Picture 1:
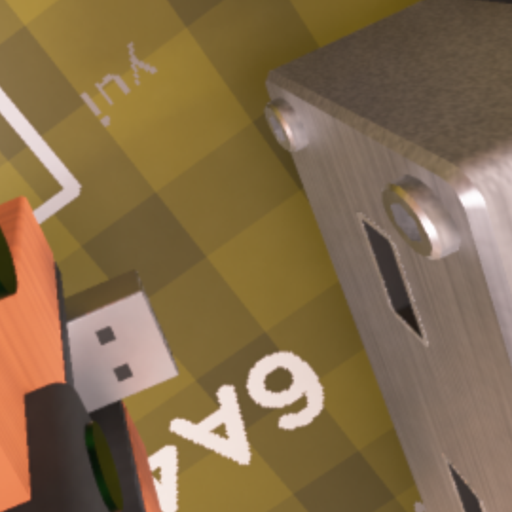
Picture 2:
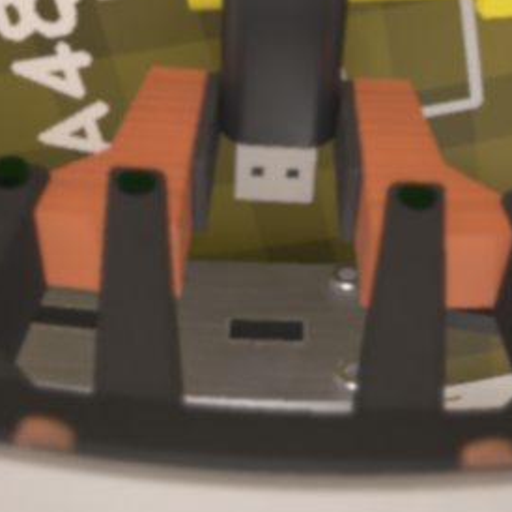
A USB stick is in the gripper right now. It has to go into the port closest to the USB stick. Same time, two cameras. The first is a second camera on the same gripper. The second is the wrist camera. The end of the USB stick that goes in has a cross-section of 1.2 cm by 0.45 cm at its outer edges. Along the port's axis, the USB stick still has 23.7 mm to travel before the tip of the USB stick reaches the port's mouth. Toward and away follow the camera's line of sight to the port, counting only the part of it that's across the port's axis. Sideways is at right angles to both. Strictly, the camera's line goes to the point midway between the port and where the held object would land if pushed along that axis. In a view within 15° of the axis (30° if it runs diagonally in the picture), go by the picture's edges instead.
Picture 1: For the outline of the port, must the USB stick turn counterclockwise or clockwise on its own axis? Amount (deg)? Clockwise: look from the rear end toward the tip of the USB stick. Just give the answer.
0°

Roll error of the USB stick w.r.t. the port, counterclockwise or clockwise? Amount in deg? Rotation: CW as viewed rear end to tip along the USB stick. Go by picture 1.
0°

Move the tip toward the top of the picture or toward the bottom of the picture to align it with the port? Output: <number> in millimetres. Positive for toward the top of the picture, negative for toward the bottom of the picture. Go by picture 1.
-5.5

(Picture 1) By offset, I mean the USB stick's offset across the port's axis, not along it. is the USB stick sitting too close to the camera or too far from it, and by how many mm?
too far from the camera, 5.3 mm

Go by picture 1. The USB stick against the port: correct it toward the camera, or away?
toward the camera
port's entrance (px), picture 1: x=392, y=277
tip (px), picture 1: x=157, y=320
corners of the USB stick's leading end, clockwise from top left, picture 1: x=135, y=267, x=170, y=347, x=180, y=375, x=143, y=290
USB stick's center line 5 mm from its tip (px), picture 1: x=117, y=337
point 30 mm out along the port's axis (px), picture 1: x=121, y=401
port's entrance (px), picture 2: x=266, y=330
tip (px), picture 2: x=273, y=193
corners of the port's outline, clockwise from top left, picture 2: x=230, y=318, x=303, y=320, x=303, y=341, x=228, y=339
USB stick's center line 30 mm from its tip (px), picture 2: x=283, y=20
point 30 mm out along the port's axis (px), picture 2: x=267, y=191
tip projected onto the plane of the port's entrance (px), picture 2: x=272, y=298
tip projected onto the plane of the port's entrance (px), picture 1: x=347, y=234
